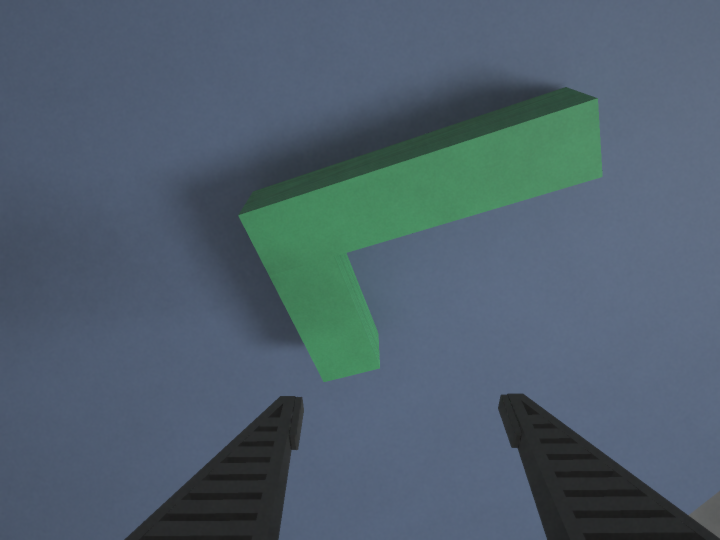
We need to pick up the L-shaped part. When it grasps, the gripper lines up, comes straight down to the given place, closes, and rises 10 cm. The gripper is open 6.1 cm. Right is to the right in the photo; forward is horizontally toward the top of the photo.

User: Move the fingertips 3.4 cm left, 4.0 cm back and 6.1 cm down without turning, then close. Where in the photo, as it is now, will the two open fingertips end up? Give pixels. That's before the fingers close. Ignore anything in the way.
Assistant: (252, 363) and (378, 361)

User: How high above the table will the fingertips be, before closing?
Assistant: 1.0 cm

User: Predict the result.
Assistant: A finger catches its edge, and pushes it aside.

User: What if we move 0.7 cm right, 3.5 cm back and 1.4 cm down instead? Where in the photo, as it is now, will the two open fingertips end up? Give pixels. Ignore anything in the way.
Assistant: (331, 439) and (492, 437)

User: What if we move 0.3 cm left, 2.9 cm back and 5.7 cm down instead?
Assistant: (315, 353) and (448, 351)

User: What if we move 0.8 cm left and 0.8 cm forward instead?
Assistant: (276, 382) and (477, 380)

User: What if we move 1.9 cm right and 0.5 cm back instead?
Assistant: (365, 414) and (557, 412)
